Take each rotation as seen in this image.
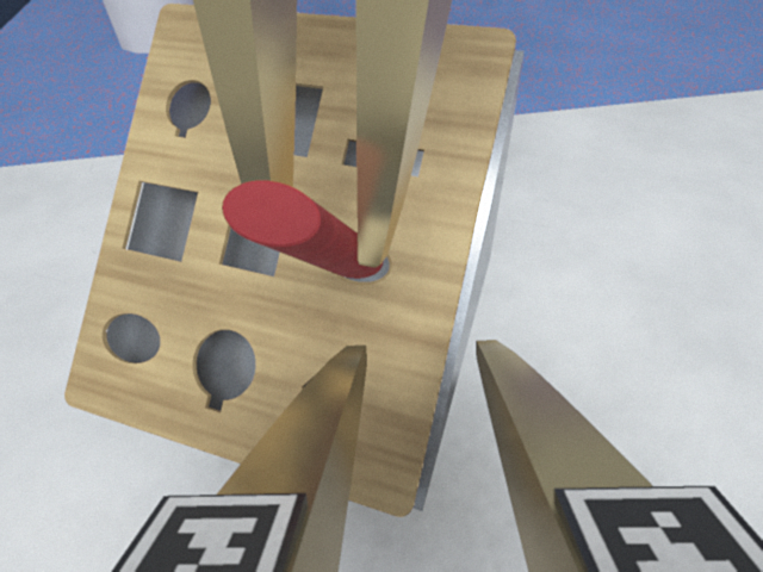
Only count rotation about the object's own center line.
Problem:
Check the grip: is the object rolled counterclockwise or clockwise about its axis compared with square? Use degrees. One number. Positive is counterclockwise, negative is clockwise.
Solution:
-2.9
